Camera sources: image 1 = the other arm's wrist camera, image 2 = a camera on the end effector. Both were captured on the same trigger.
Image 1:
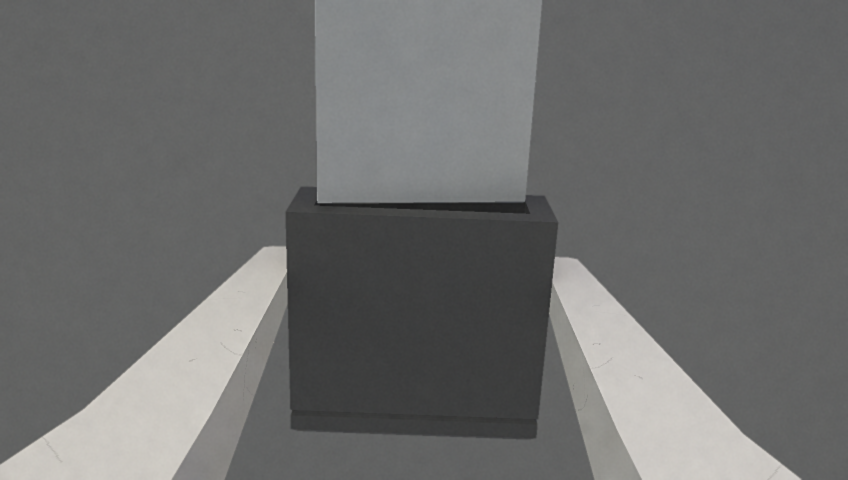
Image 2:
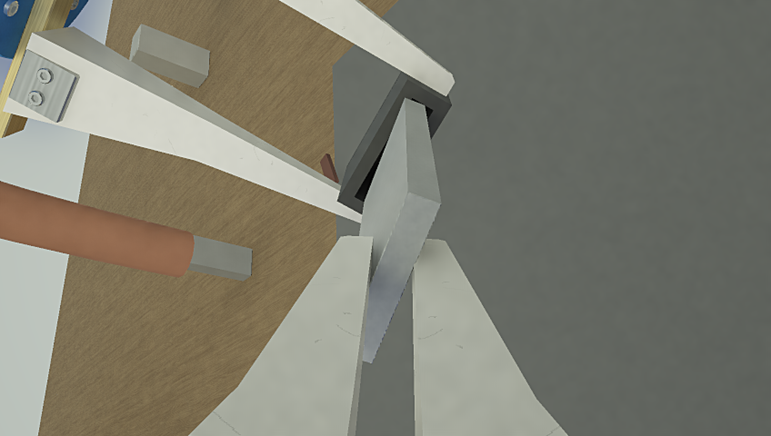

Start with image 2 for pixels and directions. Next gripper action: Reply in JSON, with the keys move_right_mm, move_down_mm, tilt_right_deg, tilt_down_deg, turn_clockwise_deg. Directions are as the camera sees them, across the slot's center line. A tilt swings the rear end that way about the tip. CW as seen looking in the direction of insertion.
{"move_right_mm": -0.3, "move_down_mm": 0.3, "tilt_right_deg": 0, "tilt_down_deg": 0, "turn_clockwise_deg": 9}

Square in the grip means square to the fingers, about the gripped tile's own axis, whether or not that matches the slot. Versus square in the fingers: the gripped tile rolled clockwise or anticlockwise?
clockwise

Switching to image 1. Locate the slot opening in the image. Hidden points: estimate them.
[422, 203]

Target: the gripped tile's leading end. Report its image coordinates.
[420, 197]

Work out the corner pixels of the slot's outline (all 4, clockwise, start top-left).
[320, 193], [525, 201], [530, 213], [313, 205]

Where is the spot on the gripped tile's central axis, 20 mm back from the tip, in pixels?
[424, 81]

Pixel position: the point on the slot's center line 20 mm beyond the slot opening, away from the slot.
[426, 87]

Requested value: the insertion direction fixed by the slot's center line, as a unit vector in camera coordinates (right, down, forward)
[-0.04, 0.94, 0.33]

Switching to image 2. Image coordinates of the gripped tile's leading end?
[393, 154]

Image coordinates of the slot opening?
[392, 154]

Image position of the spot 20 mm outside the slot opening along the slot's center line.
[391, 172]

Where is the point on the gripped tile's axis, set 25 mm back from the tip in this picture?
[392, 178]

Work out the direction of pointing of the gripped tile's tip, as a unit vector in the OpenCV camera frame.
[0.02, -0.35, 0.94]

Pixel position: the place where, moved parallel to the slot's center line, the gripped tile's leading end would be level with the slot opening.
[393, 153]

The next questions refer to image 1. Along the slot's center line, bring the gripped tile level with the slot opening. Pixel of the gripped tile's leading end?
[420, 203]

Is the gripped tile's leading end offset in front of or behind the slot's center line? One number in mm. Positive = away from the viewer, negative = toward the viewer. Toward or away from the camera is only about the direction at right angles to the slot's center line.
0
